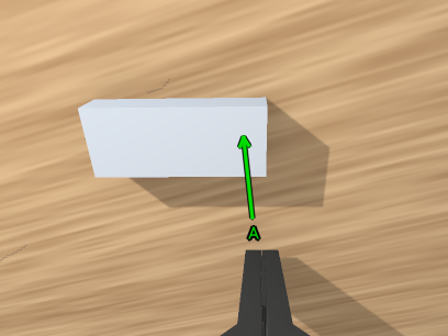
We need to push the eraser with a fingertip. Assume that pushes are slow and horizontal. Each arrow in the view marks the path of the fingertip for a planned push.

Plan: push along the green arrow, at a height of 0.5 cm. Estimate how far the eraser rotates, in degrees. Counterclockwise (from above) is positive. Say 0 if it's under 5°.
32
